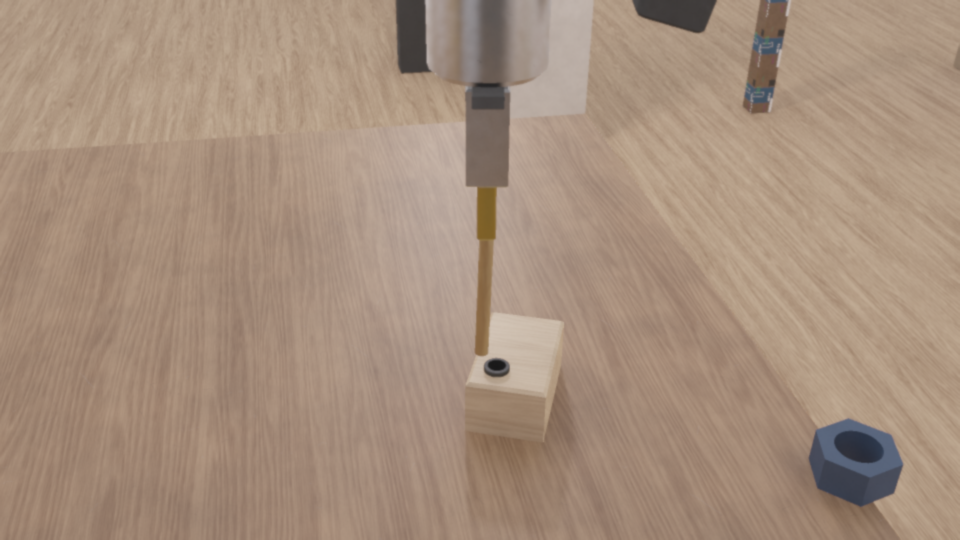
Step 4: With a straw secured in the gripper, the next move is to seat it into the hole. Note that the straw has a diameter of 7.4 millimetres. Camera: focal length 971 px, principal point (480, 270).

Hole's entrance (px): (496, 365)
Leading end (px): (481, 352)
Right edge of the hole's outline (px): (506, 365)
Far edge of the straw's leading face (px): (481, 348)
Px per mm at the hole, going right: 1.9
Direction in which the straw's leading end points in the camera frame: [-0.03, 0.85, 0.53]
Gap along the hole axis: 10 mm
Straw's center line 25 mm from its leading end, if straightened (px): (482, 313)
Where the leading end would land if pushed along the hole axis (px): (481, 367)
